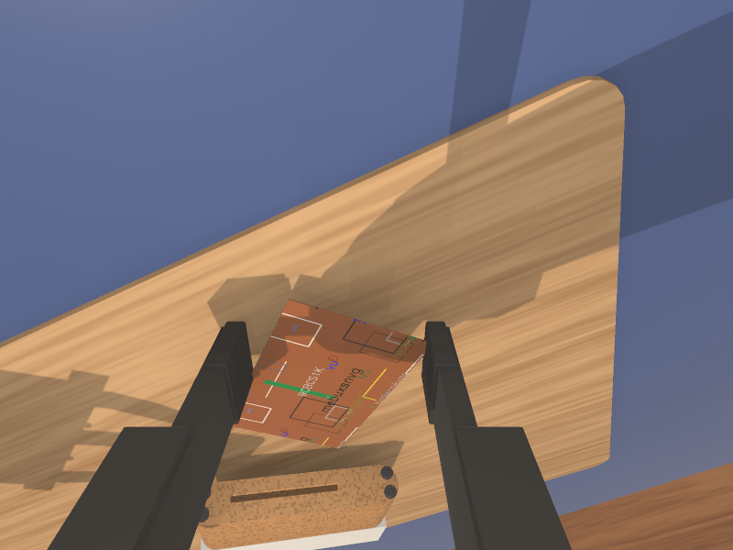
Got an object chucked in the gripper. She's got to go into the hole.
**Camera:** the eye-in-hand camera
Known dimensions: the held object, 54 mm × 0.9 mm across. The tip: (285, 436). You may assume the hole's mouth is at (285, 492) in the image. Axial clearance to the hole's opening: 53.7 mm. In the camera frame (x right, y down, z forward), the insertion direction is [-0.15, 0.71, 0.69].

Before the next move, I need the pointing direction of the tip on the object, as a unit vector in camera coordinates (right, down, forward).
[-0.43, 0.68, 0.60]
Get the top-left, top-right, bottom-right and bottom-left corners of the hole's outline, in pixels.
(231, 495), (337, 483), (337, 489), (230, 502)
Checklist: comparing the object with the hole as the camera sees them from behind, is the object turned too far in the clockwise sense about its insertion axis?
Yes
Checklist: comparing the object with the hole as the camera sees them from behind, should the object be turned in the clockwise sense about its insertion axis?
No
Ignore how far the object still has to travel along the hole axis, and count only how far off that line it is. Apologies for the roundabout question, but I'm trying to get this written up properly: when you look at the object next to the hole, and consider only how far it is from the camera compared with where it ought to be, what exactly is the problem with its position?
It's too far from the camera
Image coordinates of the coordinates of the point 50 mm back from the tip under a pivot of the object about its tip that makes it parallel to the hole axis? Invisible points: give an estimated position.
(287, 377)
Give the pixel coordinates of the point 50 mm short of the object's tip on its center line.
(325, 378)
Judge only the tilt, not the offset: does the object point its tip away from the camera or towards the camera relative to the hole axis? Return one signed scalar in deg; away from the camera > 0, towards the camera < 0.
-1
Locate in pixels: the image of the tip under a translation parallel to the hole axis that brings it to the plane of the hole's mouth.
(283, 480)
